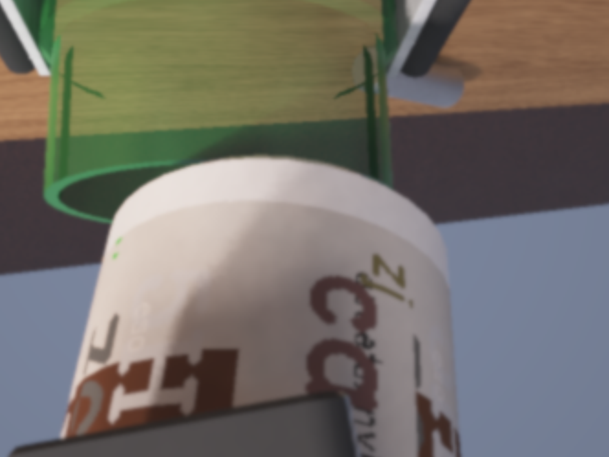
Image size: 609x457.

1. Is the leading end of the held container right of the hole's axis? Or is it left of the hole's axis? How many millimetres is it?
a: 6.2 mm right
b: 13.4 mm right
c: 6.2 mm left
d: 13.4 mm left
a
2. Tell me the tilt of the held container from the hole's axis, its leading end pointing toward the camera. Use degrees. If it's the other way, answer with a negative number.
-24
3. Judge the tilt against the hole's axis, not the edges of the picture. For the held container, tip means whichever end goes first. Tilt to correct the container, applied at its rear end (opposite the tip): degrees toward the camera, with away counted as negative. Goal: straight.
-24°
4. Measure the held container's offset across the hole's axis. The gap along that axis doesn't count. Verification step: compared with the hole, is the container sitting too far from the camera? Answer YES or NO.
NO
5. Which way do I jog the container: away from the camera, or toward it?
away
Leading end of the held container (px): [277, 246]
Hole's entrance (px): [219, 201]
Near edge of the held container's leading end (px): [289, 156]
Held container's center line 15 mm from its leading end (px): [265, 384]
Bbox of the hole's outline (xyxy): [58, 163, 378, 228]
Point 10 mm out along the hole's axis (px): [219, 289]
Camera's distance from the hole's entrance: 9.3 cm
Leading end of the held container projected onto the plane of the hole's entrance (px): [276, 186]
